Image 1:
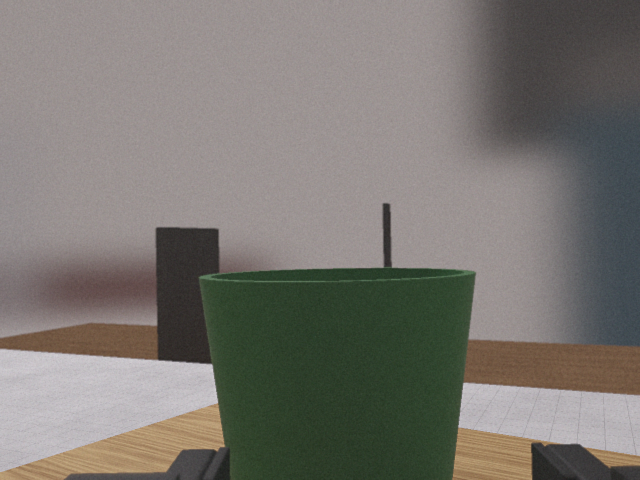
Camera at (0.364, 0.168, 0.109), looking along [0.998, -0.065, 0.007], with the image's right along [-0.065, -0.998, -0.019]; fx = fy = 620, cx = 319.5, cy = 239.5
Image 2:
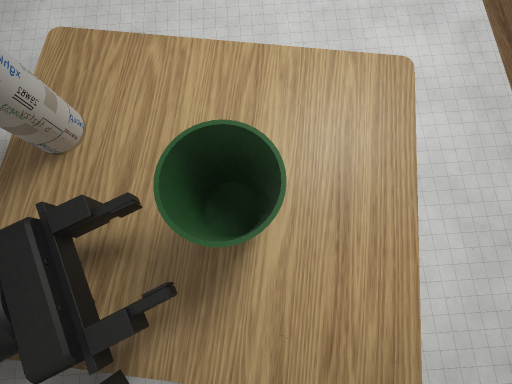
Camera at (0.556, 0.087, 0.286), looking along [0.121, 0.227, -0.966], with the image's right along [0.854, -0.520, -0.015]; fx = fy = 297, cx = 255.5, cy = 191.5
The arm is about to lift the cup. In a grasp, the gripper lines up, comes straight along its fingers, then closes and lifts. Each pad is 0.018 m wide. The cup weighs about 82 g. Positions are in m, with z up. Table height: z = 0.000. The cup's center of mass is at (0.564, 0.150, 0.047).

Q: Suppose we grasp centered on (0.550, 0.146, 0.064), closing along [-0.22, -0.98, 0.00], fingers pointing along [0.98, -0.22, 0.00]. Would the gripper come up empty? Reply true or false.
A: true
